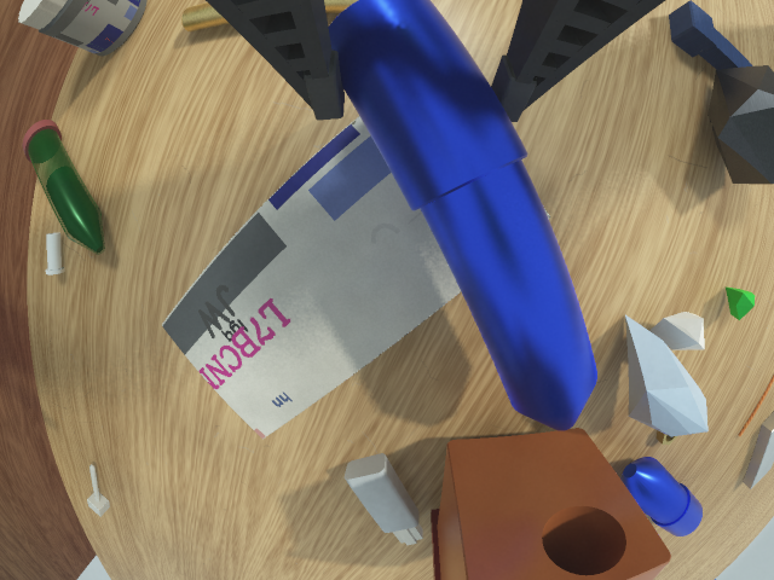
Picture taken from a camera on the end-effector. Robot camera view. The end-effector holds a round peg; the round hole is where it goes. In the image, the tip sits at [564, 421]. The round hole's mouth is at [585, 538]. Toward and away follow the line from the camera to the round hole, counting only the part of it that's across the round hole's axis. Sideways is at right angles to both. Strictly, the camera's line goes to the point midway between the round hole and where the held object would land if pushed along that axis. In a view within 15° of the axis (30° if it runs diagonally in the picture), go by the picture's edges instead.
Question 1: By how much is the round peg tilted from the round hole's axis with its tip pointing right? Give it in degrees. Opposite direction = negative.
20
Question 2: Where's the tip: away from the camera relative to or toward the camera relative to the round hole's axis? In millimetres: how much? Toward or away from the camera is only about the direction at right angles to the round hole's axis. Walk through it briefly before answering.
Tip at [564, 421], round hole at [585, 538]
Gap along the axis ≈ 23.9 mm
Pushed straight in, it lands at [547, 478]
Its miss has a component of 45.3 px away from the camera
Scale that way ≈ 2.29 px/mm
Offset = 45.3 / 2.29 = 19.8 mm
=> 19.8 mm away
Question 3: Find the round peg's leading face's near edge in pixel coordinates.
[561, 431]
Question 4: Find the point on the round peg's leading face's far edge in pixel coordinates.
[566, 413]
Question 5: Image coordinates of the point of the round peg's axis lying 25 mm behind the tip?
[544, 357]
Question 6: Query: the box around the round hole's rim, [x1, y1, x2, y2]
[542, 506, 626, 575]
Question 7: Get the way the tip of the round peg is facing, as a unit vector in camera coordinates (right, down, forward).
[0.47, 0.87, 0.17]
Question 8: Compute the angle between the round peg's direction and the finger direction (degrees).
71
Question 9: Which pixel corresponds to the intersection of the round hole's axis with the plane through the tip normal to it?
[616, 480]
